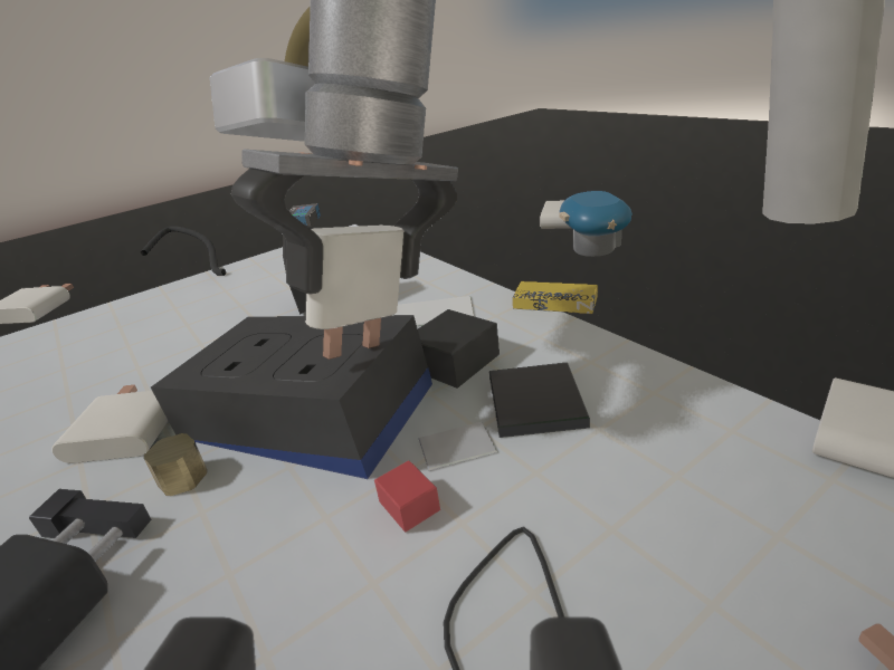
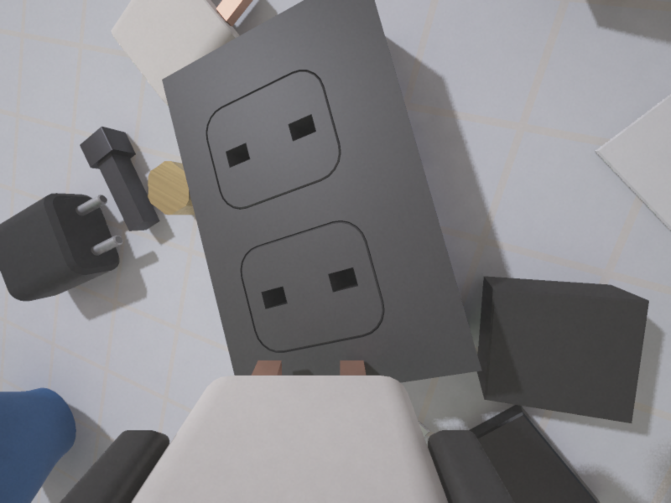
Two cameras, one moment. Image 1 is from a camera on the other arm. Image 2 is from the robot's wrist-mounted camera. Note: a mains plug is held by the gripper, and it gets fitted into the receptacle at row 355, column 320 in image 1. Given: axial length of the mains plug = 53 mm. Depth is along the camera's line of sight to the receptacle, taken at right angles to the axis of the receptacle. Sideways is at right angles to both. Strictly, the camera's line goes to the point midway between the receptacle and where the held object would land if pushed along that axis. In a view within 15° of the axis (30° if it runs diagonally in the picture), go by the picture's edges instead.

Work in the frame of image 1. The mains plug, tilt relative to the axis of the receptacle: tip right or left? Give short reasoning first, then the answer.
Tip at (352, 351)
50 mm back along its center line: (358, 237)
If it were straight, that would be at (316, 243)
The difference has a component of 42.7 px right
At about 2.52 px/mm, that's 42.7 / 2.52 = 16.9 mm
Its rear end leans asin(16.9 / 50) = 20° that way, so its tip points left
Answer: left
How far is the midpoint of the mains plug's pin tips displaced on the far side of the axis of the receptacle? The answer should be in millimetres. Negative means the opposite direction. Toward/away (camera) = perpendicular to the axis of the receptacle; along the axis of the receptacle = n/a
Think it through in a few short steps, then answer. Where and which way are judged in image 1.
Image 1: tip at (352, 351), receptacle at (320, 355)
Image 2: tip at (310, 366), receptacle at (307, 289)
Let g be the gap along the axis, d the offset away from image 1's camera, and s the offset to the right in image 1
s ≈ 13.6 mm
In image 1 it looks -2.7 mm out along the axis: 0.9 g + 0.43 d - 0.01 s = -2.7
In image 2 it looks 5.5 mm out along the axis: 0.41 g - 0.72 d - 0.56 s = 5.5
Solving: g = 4.6 mm, d = -15.6 mm
Answer: -15.6
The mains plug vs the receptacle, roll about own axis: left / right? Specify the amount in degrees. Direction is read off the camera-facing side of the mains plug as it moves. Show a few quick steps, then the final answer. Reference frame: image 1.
Across its tip, its midline runs from (326, 358) to (375, 344)
Matched to the receptacle, that would run from (333, 361) to (368, 342)
So it's rolled about 17° left
Answer: left, 17°
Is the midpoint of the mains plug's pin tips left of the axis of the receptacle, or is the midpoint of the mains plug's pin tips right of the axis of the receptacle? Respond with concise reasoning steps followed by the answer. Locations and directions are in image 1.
Tip at (352, 351), receptacle at (320, 355)
Gap along the axis ≈ 4.6 mm
Pushed straight in, it lands at (355, 360)
Its miss has a component of 30.9 px right
Scale that way ≈ 2.28 px/mm
Offset = 30.9 / 2.28 = 13.6 mm
Answer: right
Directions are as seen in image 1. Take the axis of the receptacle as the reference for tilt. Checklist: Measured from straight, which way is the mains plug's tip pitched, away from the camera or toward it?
The tip is pitched 3° toward the camera.
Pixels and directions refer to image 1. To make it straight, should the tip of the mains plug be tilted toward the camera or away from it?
The tip should be tilted 3° away from the camera.
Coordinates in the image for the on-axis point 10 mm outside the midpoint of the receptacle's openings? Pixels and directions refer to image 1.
(313, 337)
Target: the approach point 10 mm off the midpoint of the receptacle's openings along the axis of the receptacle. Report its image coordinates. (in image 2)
(292, 294)
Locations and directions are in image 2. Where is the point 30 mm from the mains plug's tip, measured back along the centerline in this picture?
(299, 450)
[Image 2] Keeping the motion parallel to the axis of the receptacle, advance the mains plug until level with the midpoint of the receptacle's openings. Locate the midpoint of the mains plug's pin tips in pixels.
(317, 360)
